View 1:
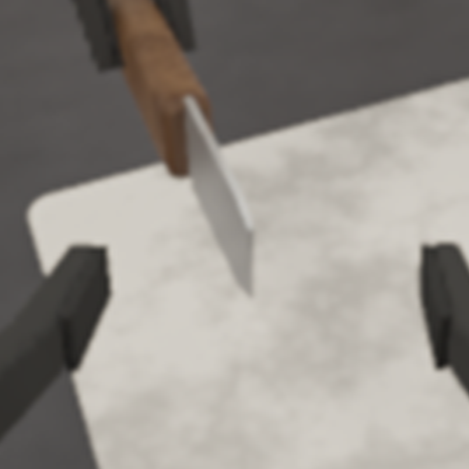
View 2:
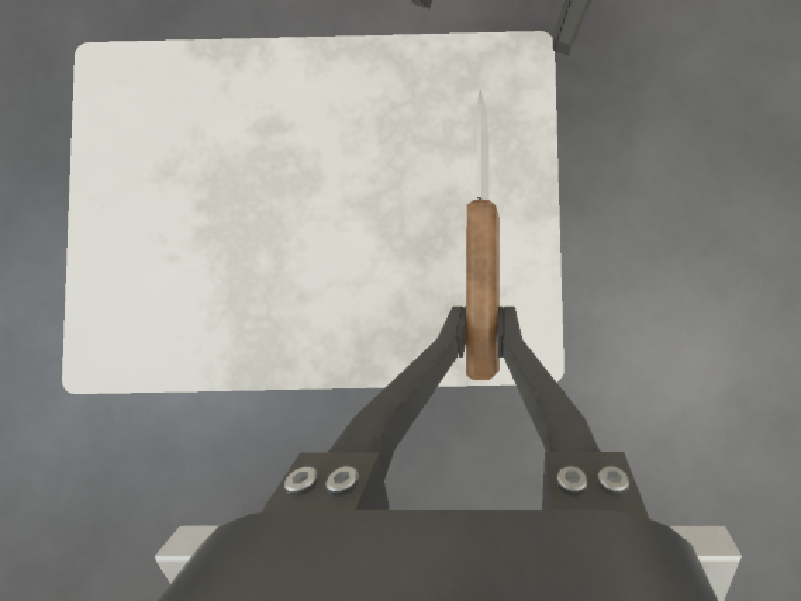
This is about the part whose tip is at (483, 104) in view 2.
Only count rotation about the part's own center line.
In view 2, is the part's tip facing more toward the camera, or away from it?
Away
